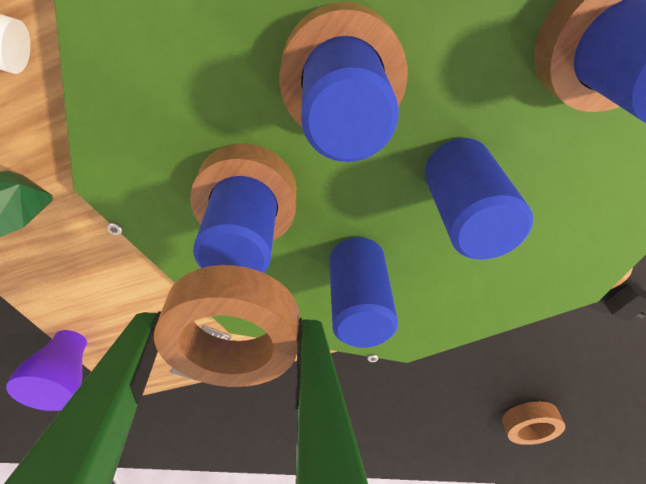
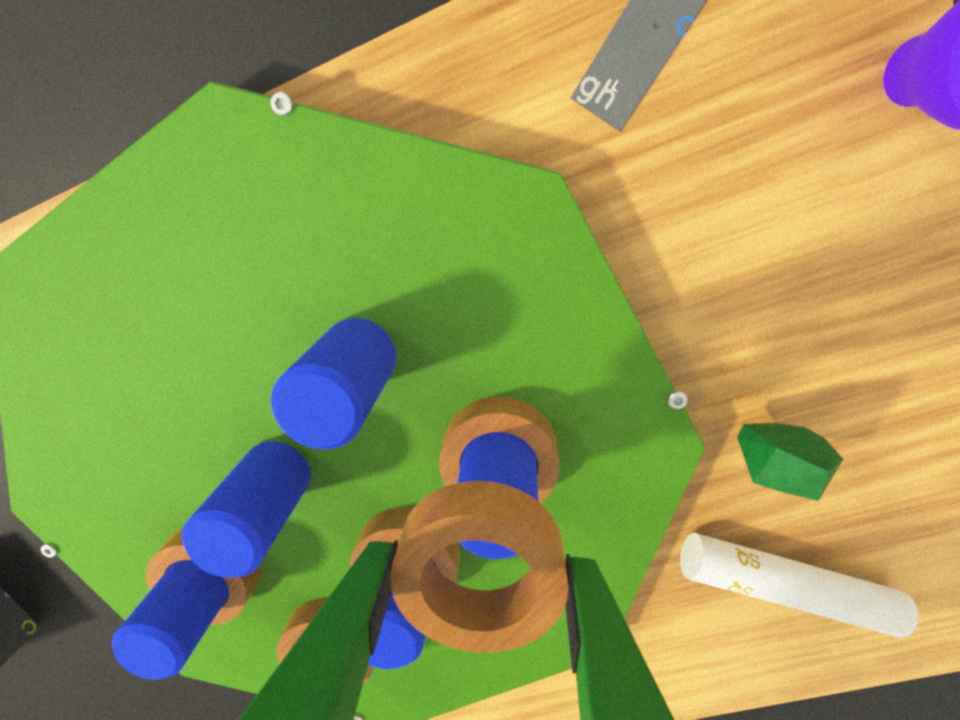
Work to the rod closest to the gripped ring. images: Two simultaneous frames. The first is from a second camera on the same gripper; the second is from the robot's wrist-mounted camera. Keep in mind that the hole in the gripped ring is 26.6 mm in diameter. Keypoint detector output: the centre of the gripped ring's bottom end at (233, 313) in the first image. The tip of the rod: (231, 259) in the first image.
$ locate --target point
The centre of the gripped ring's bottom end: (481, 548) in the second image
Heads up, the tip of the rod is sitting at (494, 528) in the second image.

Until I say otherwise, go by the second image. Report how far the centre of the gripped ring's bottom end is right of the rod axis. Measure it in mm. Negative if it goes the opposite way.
-2.9

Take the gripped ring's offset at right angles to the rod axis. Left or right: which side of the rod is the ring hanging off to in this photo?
left

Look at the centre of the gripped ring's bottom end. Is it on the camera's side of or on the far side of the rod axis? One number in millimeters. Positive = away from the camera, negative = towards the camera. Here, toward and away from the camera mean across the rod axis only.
-7.2

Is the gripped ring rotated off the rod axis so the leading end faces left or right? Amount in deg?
0°

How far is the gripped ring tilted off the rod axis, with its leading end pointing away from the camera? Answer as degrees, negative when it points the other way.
0
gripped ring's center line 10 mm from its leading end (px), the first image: (228, 339)
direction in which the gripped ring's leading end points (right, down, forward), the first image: [0.00, -0.63, 0.78]
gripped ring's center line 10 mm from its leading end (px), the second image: (479, 579)
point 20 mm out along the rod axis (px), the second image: (490, 582)
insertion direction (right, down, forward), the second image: [0.08, -0.36, 0.93]
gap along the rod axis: 16.8 mm
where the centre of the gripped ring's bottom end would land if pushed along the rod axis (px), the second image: (485, 506)
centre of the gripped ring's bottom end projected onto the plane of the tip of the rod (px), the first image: (240, 275)
